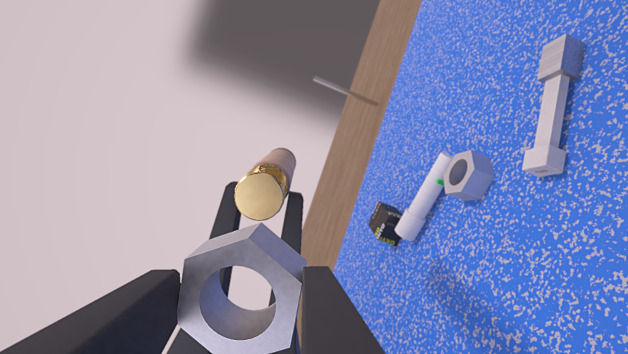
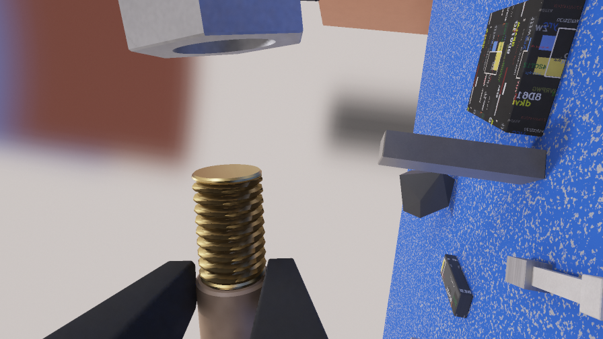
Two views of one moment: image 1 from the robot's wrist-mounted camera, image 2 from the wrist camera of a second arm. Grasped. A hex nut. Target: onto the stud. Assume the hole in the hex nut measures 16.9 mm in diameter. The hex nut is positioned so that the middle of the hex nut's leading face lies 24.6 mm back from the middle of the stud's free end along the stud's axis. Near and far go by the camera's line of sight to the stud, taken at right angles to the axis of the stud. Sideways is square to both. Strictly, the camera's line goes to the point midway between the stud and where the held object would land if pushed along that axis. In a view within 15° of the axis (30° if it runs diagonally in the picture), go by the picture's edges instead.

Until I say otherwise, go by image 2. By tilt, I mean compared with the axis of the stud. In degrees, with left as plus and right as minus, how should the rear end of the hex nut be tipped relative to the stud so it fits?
-5.5°

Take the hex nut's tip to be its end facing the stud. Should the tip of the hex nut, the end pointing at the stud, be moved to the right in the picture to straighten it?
No

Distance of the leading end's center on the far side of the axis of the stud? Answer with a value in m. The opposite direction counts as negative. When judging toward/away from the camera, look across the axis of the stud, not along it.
-0.016

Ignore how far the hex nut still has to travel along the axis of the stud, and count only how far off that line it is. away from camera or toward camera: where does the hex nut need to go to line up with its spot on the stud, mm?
away from camera, 16 mm

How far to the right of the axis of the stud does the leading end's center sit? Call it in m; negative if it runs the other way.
0.001

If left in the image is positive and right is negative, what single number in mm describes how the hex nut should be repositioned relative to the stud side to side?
+1 mm

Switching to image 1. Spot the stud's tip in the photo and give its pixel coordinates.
x=259, y=197

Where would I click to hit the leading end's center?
x=252, y=278

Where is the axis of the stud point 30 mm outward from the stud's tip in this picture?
x=243, y=221

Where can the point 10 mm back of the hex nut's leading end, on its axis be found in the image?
x=241, y=296

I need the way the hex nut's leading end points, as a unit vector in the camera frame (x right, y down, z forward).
[0.07, -0.13, 0.99]

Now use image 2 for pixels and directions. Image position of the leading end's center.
x=225, y=47

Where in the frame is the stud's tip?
x=227, y=170

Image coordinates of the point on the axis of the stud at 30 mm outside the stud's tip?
x=218, y=28

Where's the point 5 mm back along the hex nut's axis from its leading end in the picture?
x=220, y=14

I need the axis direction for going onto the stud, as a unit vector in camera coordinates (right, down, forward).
[0.01, 0.98, 0.22]

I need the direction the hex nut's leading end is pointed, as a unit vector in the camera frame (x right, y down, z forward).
[0.11, 0.97, 0.24]

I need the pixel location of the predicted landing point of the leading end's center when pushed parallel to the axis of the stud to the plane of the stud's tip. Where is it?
x=233, y=189

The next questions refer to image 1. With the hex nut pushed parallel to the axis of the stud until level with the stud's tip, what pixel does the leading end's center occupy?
x=263, y=246

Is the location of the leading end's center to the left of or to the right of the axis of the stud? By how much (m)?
right, 0.008 m

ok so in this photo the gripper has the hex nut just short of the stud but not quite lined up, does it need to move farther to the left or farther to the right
farther to the left
